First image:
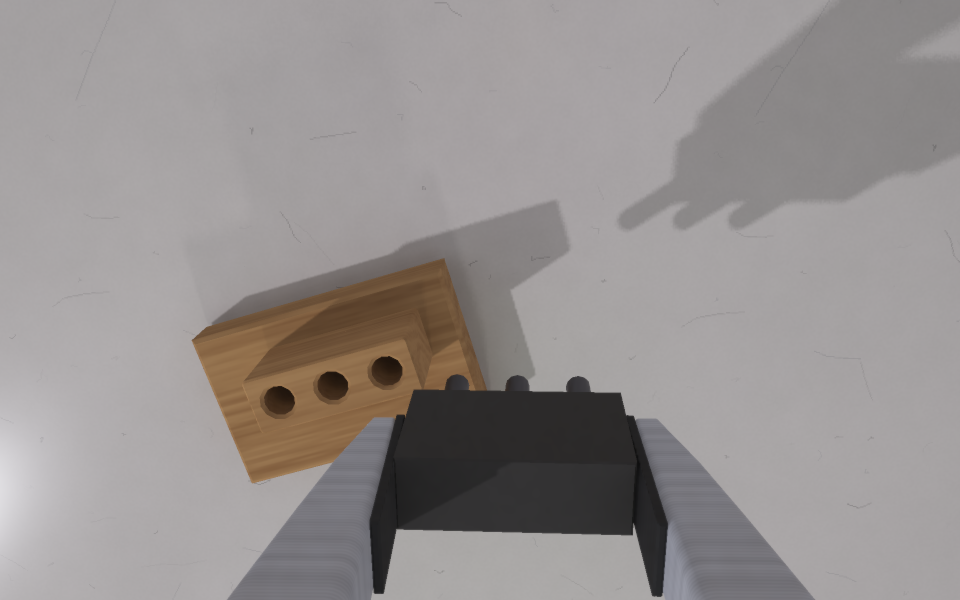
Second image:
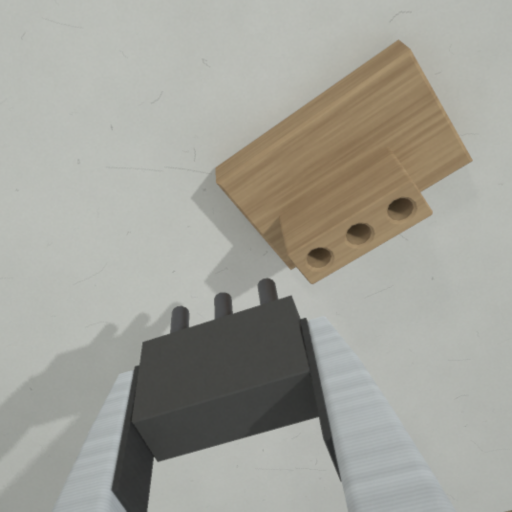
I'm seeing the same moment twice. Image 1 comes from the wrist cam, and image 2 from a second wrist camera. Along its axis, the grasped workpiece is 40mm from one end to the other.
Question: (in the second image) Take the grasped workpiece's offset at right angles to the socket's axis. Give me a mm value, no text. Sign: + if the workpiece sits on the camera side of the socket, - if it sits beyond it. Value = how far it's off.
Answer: -6.7
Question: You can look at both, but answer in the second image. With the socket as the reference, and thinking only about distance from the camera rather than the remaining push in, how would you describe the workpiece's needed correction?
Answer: Closer to the camera
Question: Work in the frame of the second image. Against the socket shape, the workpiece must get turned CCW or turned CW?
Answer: CCW
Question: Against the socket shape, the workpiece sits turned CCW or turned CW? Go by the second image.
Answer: CW
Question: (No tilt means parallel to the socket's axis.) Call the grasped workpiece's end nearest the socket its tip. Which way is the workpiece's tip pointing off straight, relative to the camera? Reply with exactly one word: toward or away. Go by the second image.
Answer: away
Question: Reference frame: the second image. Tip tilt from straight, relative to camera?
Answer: 3° away from the camera.
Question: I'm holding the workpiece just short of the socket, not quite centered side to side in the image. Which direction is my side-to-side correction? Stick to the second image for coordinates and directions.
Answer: Rightward.
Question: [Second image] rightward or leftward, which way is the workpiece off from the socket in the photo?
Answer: leftward
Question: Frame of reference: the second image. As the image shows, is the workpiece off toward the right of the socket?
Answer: No
